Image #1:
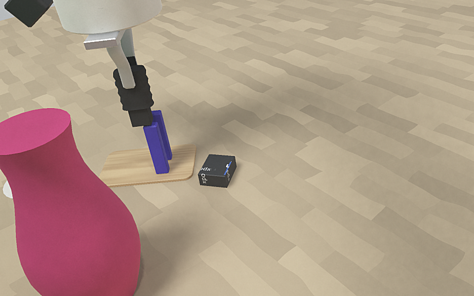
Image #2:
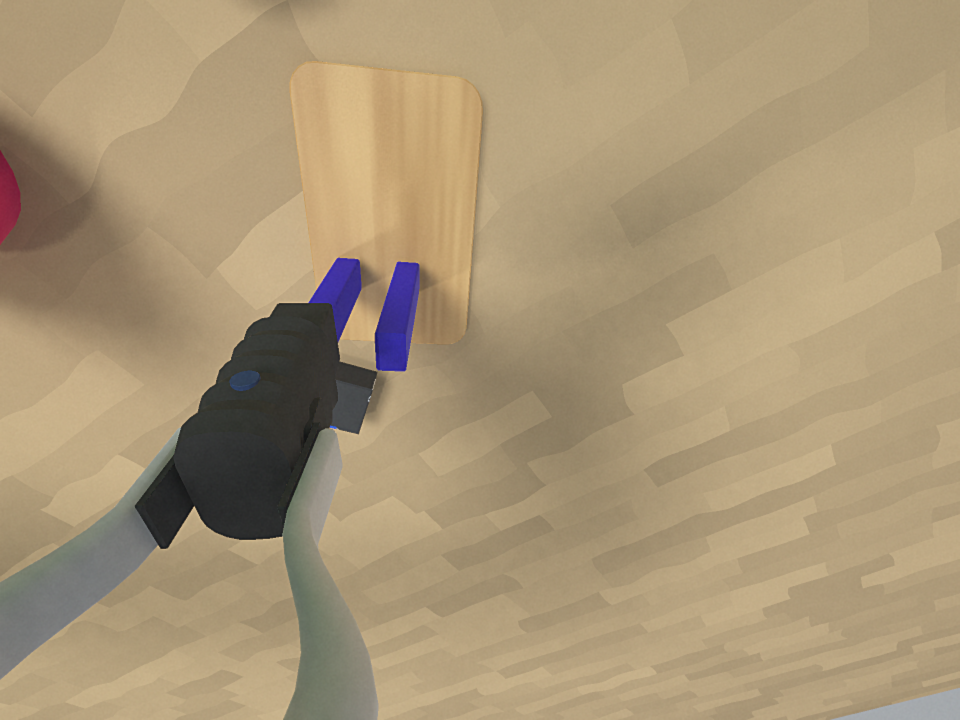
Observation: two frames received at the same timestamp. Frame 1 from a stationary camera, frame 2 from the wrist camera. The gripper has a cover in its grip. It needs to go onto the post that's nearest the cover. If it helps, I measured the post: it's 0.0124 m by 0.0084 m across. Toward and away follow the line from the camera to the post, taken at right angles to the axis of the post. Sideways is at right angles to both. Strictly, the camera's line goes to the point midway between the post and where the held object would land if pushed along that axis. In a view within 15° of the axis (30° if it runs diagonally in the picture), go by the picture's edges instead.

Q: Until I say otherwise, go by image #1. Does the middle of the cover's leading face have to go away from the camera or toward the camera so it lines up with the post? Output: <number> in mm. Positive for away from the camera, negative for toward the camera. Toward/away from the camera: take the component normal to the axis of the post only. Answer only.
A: -3

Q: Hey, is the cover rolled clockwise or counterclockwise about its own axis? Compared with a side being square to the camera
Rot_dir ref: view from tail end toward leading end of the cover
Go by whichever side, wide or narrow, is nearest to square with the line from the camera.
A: Clockwise

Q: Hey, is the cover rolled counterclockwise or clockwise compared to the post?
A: Counterclockwise

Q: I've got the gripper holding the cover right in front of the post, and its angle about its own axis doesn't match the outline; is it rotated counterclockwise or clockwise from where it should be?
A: It's rotated 2.0° counterclockwise from where it should be.

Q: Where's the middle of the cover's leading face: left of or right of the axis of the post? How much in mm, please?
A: Left, 6 mm

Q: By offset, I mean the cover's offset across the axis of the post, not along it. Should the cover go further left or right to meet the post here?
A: right

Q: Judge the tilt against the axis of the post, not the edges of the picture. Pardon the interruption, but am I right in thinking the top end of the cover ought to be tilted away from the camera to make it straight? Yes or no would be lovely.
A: No

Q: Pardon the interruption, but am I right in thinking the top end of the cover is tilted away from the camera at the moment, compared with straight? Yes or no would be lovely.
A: Yes

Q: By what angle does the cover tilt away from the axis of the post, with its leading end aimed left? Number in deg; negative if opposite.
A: 0.9

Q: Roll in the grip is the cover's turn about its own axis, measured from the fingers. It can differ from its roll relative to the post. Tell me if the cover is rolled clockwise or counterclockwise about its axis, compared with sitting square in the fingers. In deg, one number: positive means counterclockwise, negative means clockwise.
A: 0.0
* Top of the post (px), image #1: (150, 124)
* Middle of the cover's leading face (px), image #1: (143, 122)
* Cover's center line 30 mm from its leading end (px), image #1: (134, 92)
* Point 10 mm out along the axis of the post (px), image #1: (147, 114)
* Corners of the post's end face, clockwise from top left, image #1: (145, 122), (156, 121), (155, 125), (143, 126)
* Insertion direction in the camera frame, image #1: [0.11, 0.82, 0.57]
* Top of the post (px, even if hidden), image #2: (308, 351)
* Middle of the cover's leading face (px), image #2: (309, 333)
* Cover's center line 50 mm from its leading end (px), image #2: (244, 486)
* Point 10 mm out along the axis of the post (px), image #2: (297, 372)
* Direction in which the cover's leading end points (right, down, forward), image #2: [-0.12, -0.55, 0.82]
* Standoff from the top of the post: 1 mm
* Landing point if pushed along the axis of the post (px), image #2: (311, 330)
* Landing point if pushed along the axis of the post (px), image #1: (143, 123)

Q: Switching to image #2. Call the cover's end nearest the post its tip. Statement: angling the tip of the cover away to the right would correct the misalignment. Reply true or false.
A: true
